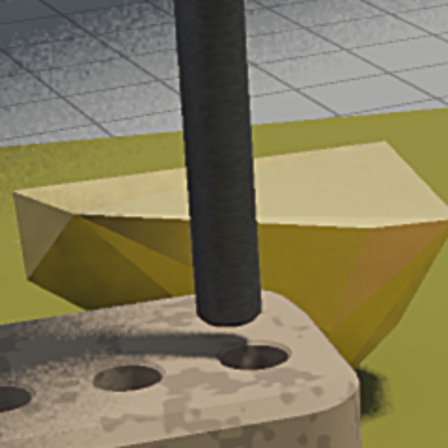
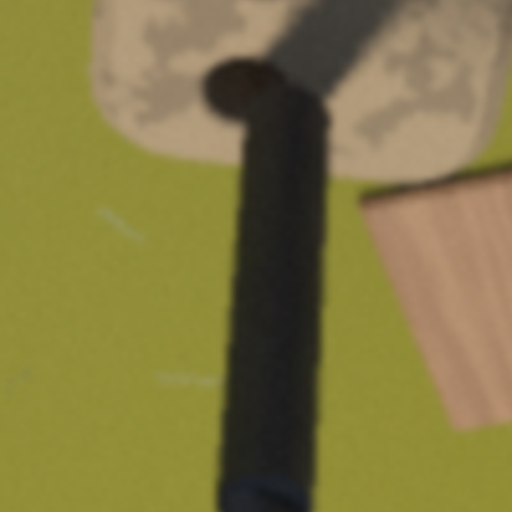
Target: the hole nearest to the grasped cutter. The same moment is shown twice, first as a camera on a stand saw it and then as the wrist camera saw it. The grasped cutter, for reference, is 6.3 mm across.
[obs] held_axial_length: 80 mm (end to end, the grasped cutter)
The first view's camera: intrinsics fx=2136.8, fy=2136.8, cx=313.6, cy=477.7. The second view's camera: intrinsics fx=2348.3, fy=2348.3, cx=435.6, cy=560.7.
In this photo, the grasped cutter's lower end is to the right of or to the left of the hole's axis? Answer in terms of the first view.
Left
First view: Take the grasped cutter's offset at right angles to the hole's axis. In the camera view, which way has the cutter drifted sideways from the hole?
To the left
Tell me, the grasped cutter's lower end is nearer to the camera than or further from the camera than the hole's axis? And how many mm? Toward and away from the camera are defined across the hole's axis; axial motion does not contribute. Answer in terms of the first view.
3 mm further
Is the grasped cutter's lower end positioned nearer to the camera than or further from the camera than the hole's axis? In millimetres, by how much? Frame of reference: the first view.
3 mm further
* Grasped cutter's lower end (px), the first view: (229, 317)
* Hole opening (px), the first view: (253, 354)
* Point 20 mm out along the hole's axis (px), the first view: (240, 150)
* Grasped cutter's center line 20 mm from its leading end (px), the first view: (216, 112)
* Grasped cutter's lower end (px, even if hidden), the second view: (288, 112)
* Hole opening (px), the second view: (246, 94)
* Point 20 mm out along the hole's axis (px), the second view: (231, 298)
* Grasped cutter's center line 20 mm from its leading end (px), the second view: (275, 321)
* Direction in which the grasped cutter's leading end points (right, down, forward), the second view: [0.00, -0.80, 0.59]
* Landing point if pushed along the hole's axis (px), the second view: (289, 85)
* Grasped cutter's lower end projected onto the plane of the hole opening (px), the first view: (231, 345)
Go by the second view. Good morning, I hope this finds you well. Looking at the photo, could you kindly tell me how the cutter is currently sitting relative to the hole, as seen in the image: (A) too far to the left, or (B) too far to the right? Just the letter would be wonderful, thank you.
B
